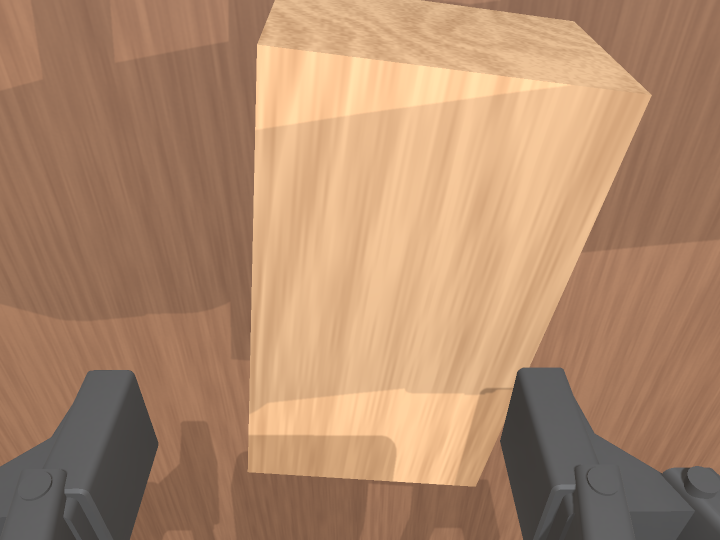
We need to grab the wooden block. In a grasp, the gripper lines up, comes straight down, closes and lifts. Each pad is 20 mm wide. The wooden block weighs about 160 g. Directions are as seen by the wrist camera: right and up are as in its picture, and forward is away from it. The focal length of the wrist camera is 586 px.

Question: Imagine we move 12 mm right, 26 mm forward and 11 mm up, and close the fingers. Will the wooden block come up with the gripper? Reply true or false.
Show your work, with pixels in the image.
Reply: Open fingertips: [238, 335] and [530, 334]
Their height above the table: 27 mm
Way in: clear.
The fingers overlap it by 13 mm from their tips.
Width at the pads: 63 mm
Once gripped, the pads press on it about 5° from head-on.
Weight: about 160 g
Center of mass: [393, 271], 14 mm horizontally from the middle of where it's gripped
The pads can hold that.
Answer: true

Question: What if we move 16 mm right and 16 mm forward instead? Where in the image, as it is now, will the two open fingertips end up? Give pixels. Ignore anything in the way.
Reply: [247, 392] and [562, 390]

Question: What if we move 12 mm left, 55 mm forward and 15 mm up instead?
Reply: [176, 312] and [419, 311]

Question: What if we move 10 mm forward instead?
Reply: [164, 398] and [496, 396]

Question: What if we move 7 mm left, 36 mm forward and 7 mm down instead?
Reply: [173, 401] and [446, 399]

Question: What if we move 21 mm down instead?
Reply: [148, 516] and [507, 513]
